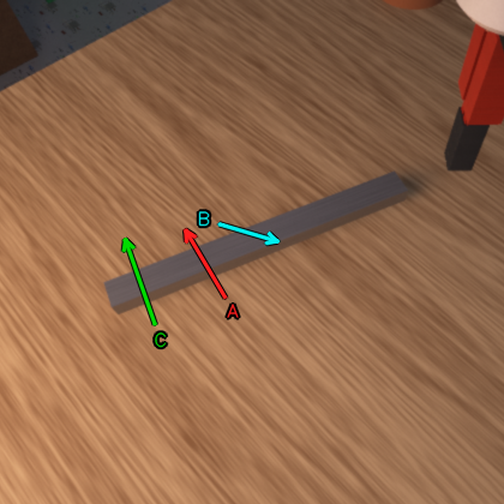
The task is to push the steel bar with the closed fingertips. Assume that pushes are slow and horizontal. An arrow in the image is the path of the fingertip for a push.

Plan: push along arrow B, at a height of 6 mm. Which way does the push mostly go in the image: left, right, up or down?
right

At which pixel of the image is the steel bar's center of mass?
(264, 238)

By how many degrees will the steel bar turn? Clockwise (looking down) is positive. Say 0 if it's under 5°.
0
